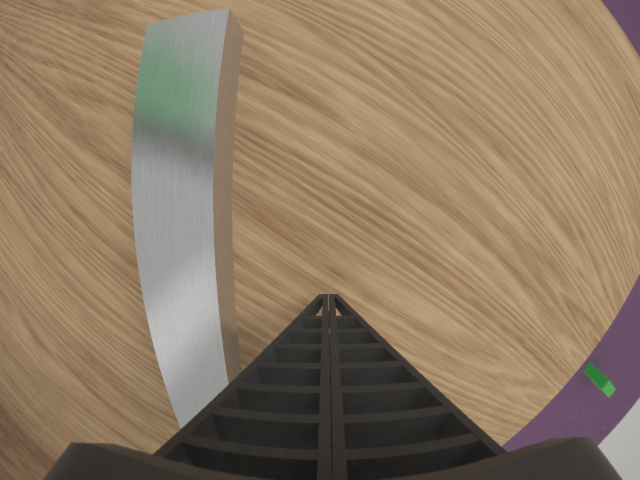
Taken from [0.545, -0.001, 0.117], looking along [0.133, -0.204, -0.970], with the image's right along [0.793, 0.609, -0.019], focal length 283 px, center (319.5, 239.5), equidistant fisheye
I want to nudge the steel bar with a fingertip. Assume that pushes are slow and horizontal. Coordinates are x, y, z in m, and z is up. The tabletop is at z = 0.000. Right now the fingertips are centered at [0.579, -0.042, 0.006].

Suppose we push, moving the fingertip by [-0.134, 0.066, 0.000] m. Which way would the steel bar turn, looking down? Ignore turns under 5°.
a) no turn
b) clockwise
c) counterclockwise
c
